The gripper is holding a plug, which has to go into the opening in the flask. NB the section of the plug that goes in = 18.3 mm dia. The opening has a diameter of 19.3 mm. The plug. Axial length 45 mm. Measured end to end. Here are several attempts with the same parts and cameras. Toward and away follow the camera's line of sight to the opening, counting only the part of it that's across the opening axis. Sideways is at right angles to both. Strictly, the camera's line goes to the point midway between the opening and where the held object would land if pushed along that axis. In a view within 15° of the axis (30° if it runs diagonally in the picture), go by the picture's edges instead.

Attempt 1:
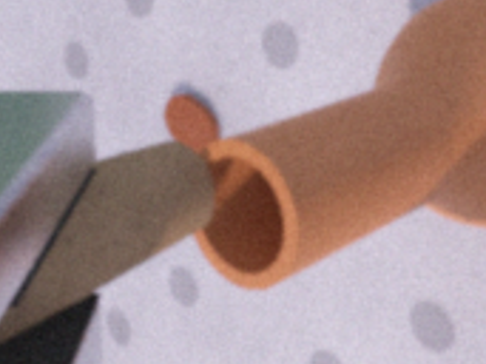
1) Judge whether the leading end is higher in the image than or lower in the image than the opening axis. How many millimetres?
Higher, 8 mm

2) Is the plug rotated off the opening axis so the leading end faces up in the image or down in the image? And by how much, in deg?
Up, 2°

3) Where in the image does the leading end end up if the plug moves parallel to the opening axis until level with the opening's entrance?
[185, 184]

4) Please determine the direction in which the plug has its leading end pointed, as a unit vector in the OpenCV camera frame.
[0.58, -0.14, 0.81]

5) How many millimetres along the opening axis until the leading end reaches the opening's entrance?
1 mm

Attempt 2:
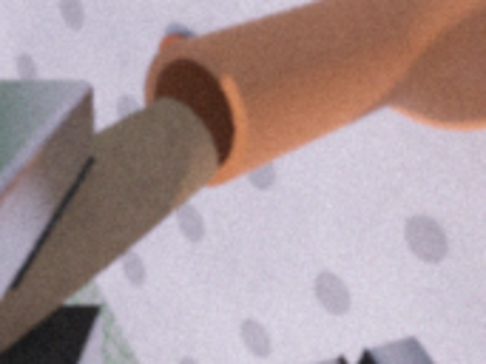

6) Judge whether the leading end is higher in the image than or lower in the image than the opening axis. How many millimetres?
Lower, 3 mm

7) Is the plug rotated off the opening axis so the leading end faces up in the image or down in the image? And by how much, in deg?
Up, 10°

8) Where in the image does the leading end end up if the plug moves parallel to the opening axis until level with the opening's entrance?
[195, 136]

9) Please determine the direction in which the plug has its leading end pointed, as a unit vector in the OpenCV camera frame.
[0.62, -0.39, 0.68]

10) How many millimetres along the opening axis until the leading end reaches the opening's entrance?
3 mm

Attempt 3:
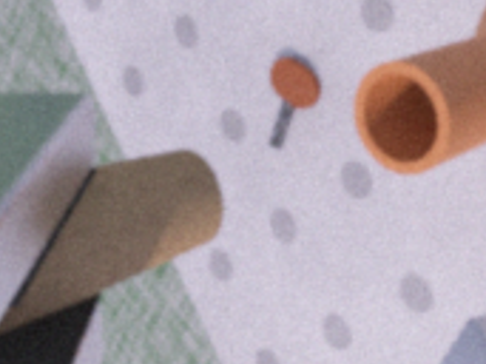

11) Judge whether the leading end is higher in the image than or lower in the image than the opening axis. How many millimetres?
0 mm

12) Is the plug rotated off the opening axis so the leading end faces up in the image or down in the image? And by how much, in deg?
Down, 2°

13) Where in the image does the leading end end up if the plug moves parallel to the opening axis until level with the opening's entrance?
[399, 118]

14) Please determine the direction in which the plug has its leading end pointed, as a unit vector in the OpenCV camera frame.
[0.68, -0.11, 0.72]

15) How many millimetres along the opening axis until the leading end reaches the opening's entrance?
60 mm

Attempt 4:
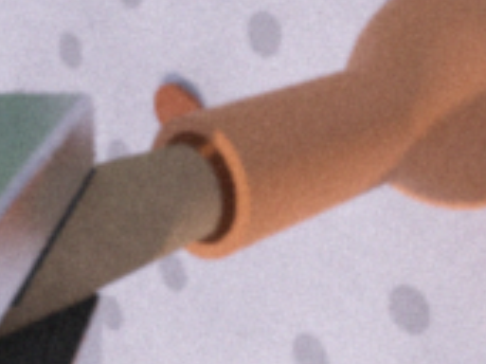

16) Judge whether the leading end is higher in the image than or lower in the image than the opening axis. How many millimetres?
0 mm

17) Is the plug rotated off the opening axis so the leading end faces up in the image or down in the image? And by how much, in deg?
0°

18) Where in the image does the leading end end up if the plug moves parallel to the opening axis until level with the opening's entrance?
[196, 188]

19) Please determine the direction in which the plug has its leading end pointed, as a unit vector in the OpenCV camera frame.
[0.64, -0.13, 0.75]

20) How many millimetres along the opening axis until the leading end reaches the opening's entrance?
2 mm

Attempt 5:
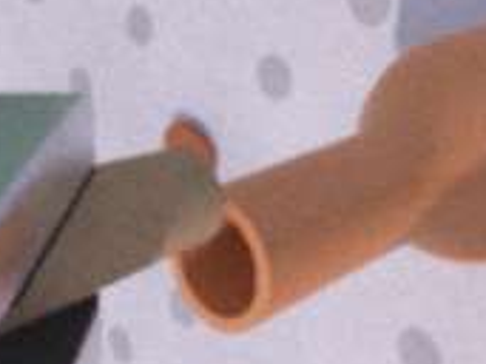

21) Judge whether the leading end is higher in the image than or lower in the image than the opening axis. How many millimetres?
Higher, 12 mm

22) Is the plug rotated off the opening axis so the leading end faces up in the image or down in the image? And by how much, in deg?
Down, 1°

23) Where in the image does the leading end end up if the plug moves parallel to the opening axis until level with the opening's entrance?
[212, 184]

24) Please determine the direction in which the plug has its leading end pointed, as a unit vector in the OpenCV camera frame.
[0.68, -0.12, 0.72]

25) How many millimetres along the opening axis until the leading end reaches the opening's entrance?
5 mm

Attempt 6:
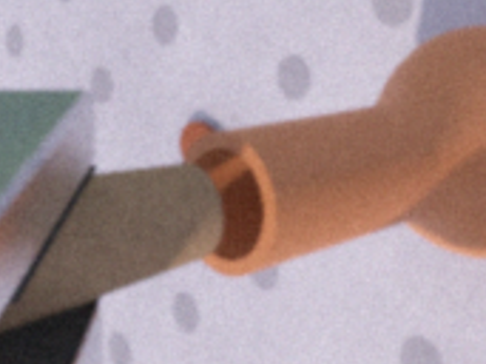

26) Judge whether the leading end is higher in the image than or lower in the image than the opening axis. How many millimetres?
0 mm

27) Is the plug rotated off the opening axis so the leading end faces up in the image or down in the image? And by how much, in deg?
0°

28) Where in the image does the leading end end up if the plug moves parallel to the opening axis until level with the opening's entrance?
[223, 202]

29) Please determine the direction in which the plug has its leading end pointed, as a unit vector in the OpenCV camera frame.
[0.67, -0.03, 0.74]

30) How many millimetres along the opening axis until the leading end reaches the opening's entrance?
7 mm

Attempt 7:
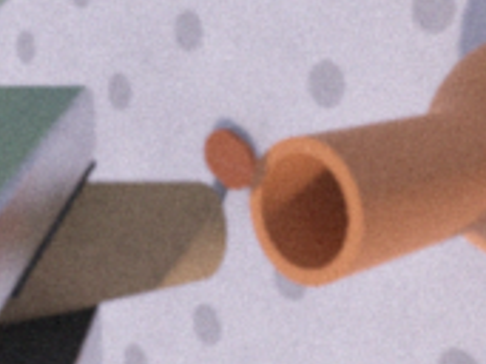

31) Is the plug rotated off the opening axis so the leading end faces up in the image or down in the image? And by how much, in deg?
Down, 7°

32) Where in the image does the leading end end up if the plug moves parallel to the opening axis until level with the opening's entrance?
[253, 216]

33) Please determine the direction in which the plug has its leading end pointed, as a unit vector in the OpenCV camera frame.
[0.74, 0.06, 0.66]

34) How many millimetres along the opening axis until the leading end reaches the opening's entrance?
13 mm

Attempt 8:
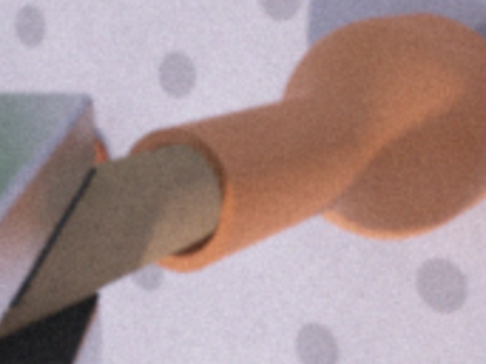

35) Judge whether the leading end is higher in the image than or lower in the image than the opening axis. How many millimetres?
Higher, 1 mm

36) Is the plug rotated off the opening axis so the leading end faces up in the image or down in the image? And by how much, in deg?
Up, 1°

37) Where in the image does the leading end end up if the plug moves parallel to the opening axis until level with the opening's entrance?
[193, 189]

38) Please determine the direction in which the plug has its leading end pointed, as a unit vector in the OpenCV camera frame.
[0.64, -0.13, 0.75]

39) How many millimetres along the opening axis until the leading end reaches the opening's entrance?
2 mm
